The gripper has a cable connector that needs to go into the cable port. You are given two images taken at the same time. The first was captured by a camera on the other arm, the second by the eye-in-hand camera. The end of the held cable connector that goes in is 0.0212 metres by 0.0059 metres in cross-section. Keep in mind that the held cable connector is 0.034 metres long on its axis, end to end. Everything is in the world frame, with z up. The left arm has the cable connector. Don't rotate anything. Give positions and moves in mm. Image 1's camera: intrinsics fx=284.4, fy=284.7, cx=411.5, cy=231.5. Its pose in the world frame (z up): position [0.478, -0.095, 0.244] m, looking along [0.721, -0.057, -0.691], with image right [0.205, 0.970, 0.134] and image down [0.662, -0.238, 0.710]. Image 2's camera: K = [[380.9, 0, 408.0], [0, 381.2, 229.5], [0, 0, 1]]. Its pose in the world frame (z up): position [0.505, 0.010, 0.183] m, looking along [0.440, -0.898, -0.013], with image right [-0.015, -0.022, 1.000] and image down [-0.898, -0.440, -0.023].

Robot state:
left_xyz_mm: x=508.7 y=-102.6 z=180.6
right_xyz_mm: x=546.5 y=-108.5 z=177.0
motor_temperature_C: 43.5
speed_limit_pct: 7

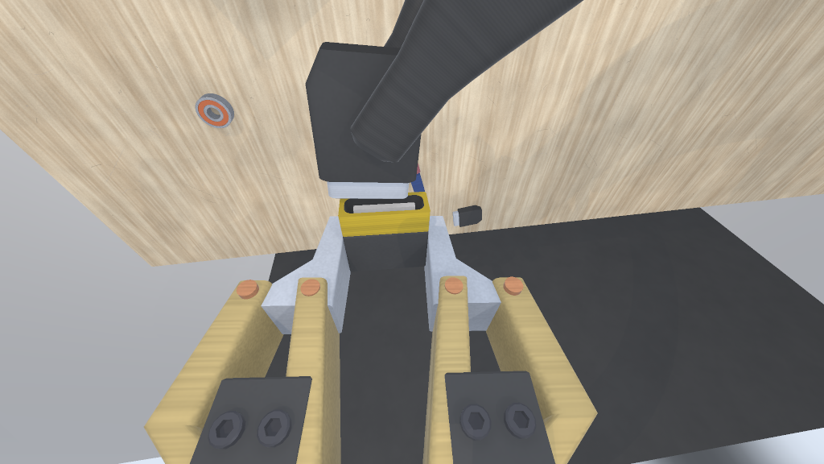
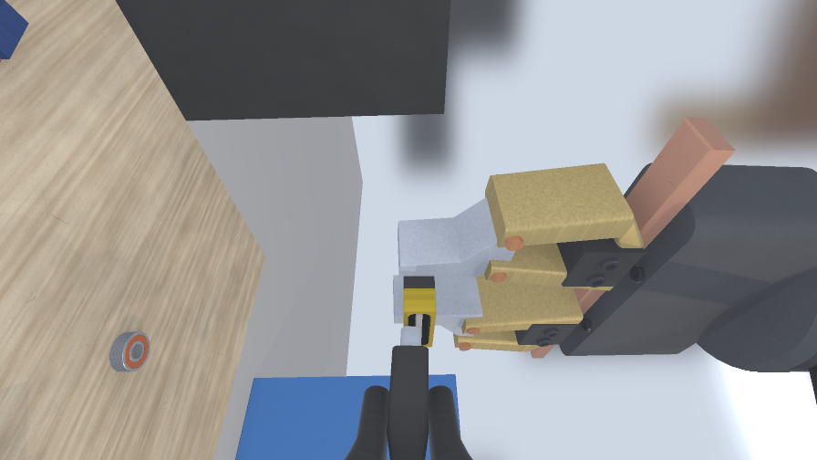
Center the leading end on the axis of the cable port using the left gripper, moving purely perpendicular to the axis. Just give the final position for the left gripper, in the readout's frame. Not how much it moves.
x=509.6 y=-98.8 z=183.0
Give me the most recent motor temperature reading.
43.5 C
